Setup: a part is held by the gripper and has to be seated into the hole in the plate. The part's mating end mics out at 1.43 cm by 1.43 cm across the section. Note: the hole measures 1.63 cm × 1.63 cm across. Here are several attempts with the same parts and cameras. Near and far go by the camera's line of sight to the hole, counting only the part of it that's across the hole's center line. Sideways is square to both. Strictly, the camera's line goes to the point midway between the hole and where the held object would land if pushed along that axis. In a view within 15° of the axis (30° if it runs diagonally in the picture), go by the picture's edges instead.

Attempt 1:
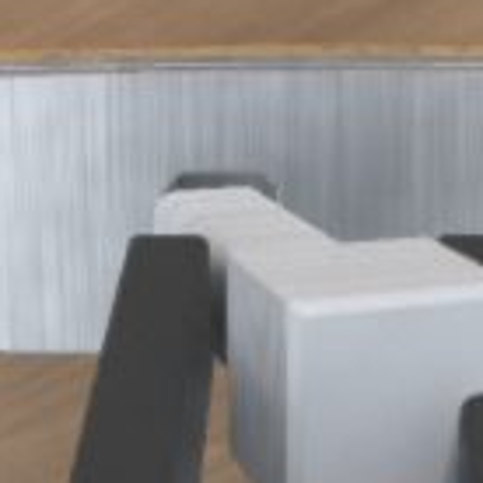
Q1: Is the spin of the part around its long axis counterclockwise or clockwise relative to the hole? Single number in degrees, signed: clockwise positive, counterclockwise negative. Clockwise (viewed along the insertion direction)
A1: 0
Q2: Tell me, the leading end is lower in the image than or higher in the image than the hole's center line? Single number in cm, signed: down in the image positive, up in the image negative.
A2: -0.26
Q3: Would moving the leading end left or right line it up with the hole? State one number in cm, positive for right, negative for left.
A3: -0.01
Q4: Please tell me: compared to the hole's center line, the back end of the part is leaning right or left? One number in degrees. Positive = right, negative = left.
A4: 19
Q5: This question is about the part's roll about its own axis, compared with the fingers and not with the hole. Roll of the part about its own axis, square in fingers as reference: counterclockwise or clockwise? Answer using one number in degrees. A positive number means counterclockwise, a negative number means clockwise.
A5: 0
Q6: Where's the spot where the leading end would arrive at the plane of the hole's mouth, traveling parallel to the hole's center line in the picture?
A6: (220, 211)

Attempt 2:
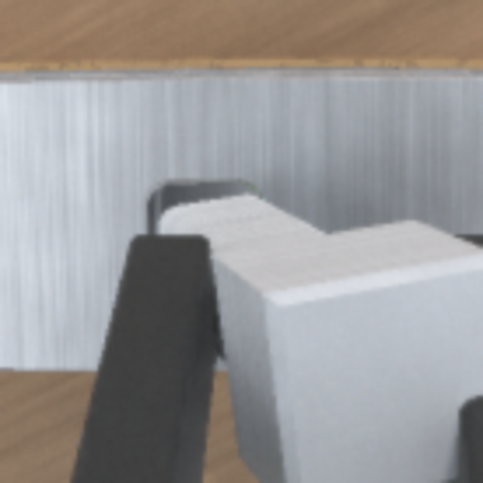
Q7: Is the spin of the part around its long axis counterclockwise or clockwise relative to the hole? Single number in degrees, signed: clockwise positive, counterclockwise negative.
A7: -6
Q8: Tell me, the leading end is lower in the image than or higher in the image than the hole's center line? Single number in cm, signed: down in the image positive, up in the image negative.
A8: -0.07
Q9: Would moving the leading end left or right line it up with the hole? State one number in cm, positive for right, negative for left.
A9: -0.29
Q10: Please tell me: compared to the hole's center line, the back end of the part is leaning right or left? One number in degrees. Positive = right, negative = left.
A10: 18
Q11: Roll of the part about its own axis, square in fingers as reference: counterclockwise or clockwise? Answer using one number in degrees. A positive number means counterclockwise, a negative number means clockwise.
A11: 6
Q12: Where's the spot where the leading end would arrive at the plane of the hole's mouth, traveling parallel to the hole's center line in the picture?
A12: (225, 236)

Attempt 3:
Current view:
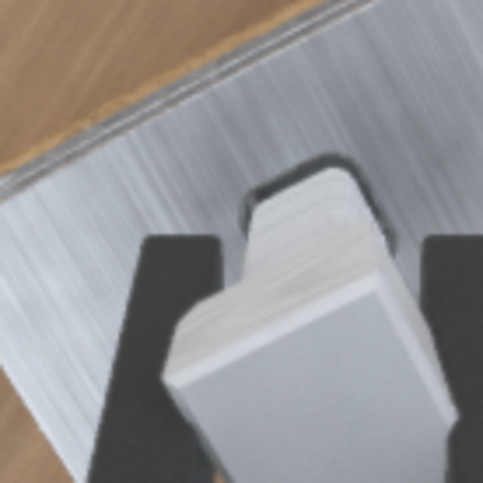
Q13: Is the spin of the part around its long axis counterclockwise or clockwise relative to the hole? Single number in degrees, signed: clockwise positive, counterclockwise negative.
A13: 0
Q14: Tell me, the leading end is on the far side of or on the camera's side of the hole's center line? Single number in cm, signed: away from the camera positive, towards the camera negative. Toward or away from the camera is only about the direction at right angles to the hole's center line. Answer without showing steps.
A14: 0.03
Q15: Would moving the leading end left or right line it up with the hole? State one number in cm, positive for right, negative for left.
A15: -0.02
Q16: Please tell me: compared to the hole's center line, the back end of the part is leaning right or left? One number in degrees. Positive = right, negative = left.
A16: 0
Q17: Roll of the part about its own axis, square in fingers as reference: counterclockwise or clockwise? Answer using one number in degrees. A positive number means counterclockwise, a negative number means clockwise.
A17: 28
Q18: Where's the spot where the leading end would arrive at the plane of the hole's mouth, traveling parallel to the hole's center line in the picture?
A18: (319, 232)

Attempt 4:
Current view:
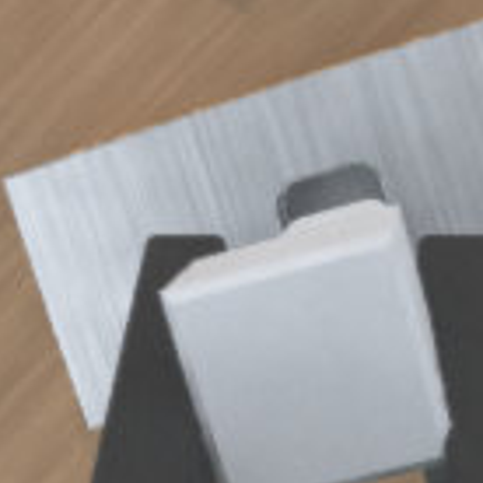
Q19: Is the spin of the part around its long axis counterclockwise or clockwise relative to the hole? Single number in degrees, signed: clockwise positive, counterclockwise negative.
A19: 2
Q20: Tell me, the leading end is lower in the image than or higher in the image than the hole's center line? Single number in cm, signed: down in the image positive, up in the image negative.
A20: 0.17
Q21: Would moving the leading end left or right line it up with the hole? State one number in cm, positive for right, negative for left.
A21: -0.23
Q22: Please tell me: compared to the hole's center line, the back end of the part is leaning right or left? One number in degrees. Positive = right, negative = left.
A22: -2
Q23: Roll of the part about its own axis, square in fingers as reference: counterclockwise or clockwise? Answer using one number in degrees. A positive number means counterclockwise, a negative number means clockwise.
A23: 16
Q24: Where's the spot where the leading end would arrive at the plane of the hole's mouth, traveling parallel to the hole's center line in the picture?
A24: (352, 237)

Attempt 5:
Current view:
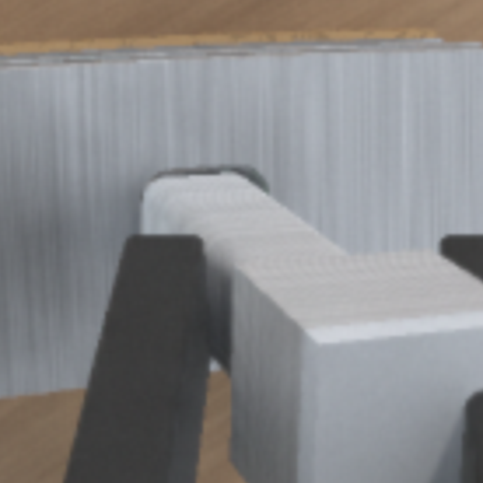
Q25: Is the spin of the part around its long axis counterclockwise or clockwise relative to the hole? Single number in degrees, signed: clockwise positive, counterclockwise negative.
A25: 1
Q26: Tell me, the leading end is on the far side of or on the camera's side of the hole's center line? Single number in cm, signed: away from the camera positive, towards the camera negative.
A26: -0.22
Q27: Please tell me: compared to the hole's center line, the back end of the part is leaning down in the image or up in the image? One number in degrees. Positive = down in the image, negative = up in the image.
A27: 5
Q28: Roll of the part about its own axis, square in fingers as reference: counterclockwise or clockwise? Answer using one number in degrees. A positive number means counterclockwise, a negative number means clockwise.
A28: -3
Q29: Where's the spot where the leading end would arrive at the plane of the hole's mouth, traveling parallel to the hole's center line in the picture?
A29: (191, 227)

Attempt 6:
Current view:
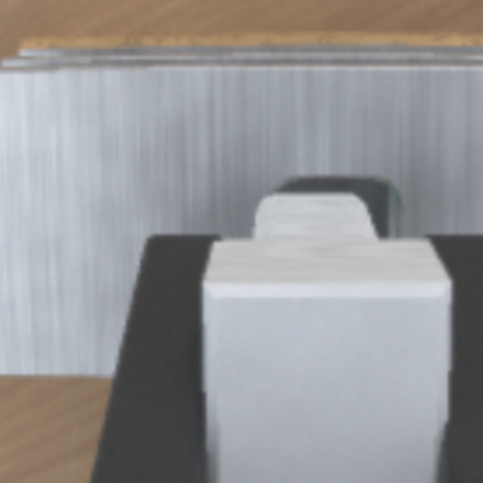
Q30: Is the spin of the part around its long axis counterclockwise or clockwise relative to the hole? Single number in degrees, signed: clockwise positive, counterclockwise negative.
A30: 0
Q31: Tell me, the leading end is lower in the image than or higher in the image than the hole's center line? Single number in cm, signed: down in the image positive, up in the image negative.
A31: 0.06
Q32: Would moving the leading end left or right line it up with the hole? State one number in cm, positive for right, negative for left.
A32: 0.30
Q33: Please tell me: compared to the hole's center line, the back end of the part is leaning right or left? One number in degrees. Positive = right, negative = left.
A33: 1
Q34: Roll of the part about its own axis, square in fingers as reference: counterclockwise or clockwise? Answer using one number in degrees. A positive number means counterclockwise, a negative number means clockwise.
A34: 0
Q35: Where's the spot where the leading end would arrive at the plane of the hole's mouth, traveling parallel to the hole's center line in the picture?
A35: (311, 245)

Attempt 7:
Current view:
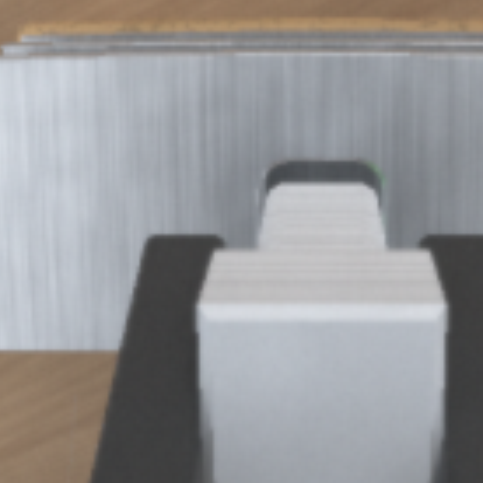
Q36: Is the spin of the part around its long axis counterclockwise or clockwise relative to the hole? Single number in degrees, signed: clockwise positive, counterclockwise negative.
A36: 0
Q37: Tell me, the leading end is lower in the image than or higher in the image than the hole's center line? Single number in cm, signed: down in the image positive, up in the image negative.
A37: 0.00
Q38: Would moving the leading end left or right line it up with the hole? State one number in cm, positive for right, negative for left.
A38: 0.00
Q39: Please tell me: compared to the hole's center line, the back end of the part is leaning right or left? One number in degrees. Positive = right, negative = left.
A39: 0
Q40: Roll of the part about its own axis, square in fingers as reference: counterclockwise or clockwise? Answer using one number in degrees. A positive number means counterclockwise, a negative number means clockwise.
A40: 0
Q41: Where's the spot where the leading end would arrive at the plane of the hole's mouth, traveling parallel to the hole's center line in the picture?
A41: (322, 221)
